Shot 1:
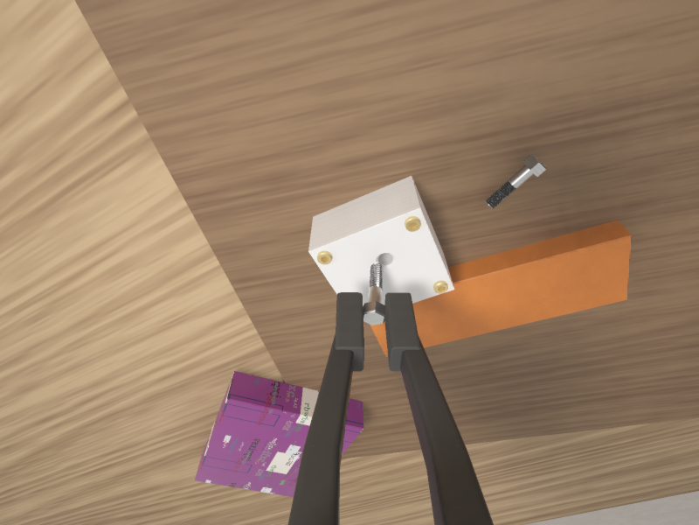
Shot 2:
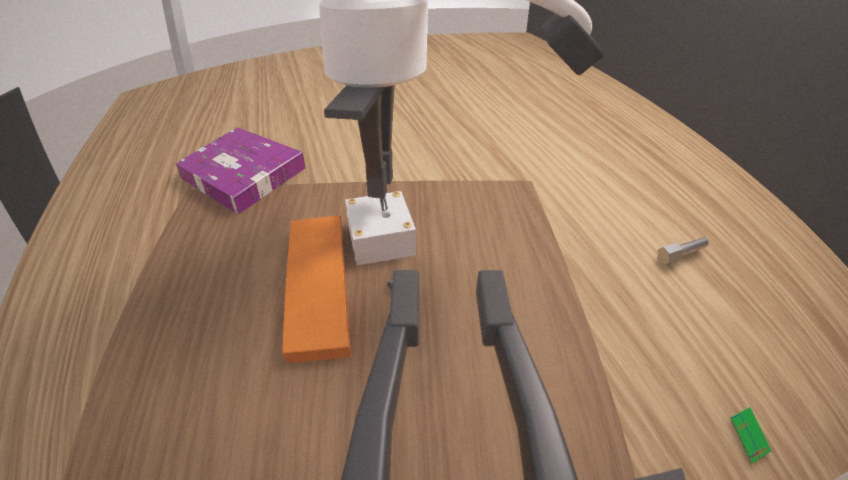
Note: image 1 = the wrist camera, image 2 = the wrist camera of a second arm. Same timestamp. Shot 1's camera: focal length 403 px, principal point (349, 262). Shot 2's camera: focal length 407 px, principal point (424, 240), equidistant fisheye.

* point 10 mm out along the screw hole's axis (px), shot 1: (387, 274)
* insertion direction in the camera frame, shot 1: [0.00, -0.62, 0.79]
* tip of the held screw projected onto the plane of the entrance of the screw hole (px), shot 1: (376, 264)
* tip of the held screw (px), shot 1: (376, 266)
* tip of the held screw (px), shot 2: (384, 209)
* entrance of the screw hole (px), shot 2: (386, 214)
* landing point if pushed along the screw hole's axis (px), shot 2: (384, 211)
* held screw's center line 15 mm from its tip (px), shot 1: (375, 292)
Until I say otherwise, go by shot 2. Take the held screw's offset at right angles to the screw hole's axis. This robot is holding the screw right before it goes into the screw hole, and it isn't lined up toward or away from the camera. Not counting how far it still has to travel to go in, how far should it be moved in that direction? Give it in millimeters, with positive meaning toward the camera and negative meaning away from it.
+4.5 mm
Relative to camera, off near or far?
Far
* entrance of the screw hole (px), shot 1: (385, 260)
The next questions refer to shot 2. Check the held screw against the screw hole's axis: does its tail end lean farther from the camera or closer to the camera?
farther
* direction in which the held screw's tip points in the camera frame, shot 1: [0.09, -0.73, 0.68]
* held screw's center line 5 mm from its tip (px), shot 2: (383, 204)
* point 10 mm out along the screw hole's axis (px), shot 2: (385, 205)
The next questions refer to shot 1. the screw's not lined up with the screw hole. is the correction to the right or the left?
to the right
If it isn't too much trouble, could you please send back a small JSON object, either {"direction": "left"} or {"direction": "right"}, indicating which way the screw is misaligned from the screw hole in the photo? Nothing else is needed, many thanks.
{"direction": "left"}
